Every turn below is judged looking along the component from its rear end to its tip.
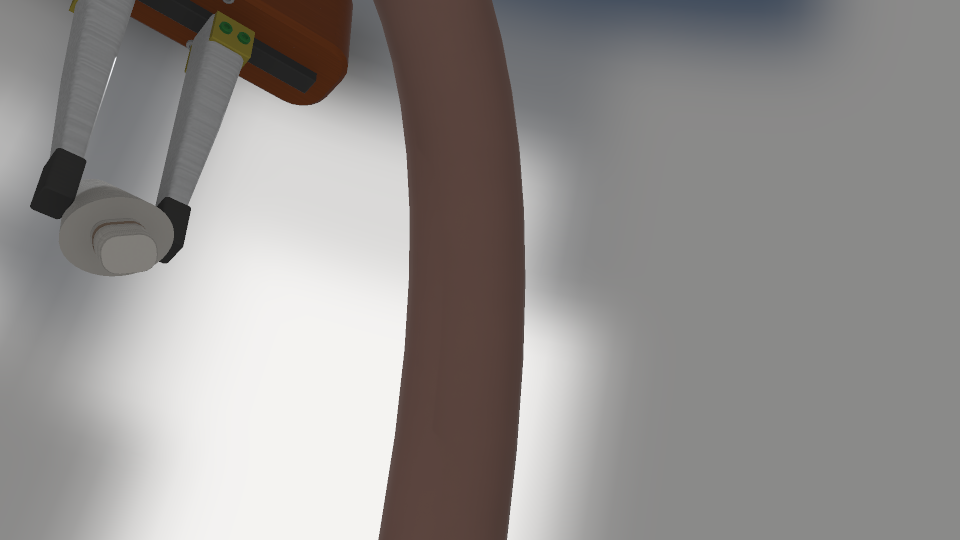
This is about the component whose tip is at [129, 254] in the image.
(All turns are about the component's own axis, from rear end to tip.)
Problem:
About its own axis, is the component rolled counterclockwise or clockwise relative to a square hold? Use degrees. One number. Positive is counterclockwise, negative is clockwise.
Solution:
-29
